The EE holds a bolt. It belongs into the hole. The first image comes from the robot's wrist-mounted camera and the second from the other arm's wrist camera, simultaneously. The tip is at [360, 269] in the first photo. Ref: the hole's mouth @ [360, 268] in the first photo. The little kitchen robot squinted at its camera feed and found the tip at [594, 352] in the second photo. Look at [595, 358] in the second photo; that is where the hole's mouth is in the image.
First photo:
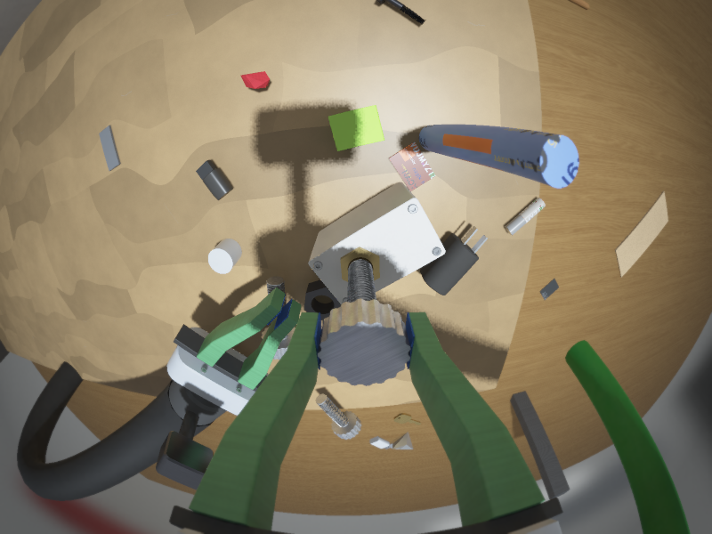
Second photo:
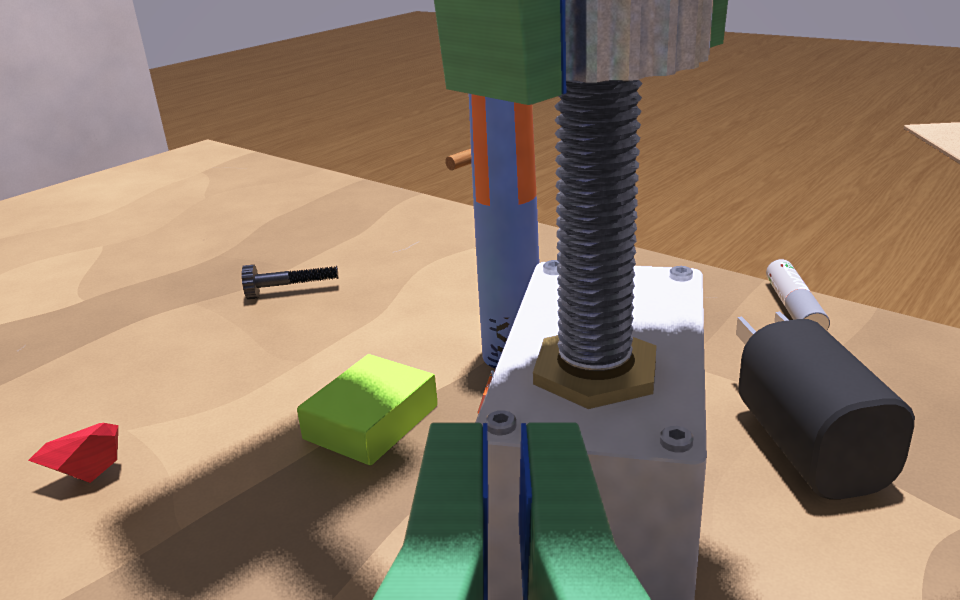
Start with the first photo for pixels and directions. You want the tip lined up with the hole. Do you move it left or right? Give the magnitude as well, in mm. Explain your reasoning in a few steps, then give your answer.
Tip at [360, 269], hole at [360, 268]
Gap along the axis ≈ 1.5 mm
Pushed straight in, it lands at [360, 268]
Its miss has a component of 0.1 px left
Scale that way ≈ 1.55 px/mm
Offset = 0.1 / 1.55 = 0.1 mm
Final answer: Right, 0.1 mm

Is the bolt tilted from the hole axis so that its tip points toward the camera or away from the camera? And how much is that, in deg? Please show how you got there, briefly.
If it were straight, the bolt would be seen about 28° from end-on
It's seen about 28° from end-on
Its tail end leans 28 - 28 = 0°
Final answer: 0°

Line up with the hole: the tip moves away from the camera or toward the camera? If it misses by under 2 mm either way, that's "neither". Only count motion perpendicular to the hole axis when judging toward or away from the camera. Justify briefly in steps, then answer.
The first photo: tip at [360, 269], hole at [360, 268]
The second photo: tip at [594, 352], hole at [595, 358]
Let g be the gap along the axis, d the offset away from the first photo's camera, and s the offset to the right in the first photo
s ≈ -0.1 mm
In the first photo it looks 0.5 mm out along the axis: 0.47 g + 0.88 d = 0.5
In the second photo it looks 1.3 mm out along the axis: 0.85 g - 0.31 d + 0.43 s = 1.3
Solving: g = 1.5 mm, d = -0.2 mm
Final answer: neither

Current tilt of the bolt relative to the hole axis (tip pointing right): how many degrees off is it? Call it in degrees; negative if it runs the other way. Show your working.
Tip at [360, 269]
50 mm back along its center line: [362, 317]
If it were straight, that would be at [362, 317]
The difference has a component of 0.6 px right
At about 2.05 px/mm, that's 0.6 / 2.05 = 0.3 mm
Its tail end leans asin(0.3 / 50) = 0° that way
Final answer: 0
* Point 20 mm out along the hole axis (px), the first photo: [361, 284]
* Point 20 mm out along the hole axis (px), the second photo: [596, 275]
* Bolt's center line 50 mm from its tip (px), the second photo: [597, 122]
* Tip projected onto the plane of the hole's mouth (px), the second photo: [594, 358]
